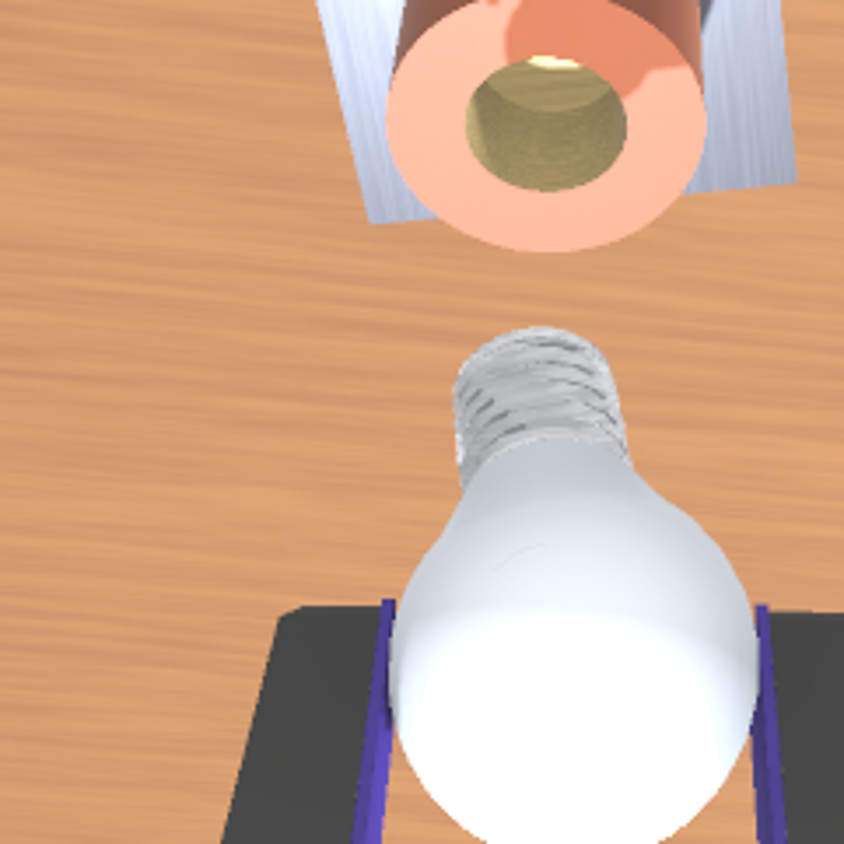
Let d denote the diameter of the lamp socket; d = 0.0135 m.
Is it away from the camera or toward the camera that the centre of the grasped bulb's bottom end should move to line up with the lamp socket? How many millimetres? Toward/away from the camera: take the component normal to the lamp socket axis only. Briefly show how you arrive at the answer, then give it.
Leading end at (532, 386), lamp socket at (546, 126)
Gap along the axis ≈ 27.2 mm
Pushed straight in, it lands at (545, 165)
Its miss has a component of 39.4 px away from the camera
Scale that way ≈ 9.81 px/mm
Offset = 39.4 / 9.81 = 4.0 mm
=> toward, 4.0 mm

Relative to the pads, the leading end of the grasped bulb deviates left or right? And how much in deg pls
left, 8°

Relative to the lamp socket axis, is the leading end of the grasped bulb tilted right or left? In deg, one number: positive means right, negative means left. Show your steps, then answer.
Leading end at (532, 386)
30 mm back along its center line: (582, 715)
If it were straight, that would be at (513, 721)
The difference has a component of 68.5 px right
At about 16.51 px/mm, that's 68.5 / 16.51 = 4.1 mm
Its tail end leans asin(4.1 / 30) = 8° that way, so its leading end points left
=> -8
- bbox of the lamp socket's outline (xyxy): [464, 57, 627, 192]
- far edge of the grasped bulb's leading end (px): (529, 445)
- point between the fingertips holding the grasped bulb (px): (574, 646)
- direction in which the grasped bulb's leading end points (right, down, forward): [-0.15, -0.53, 0.84]
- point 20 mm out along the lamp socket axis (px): (536, 279)
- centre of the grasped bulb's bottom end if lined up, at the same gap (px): (532, 343)
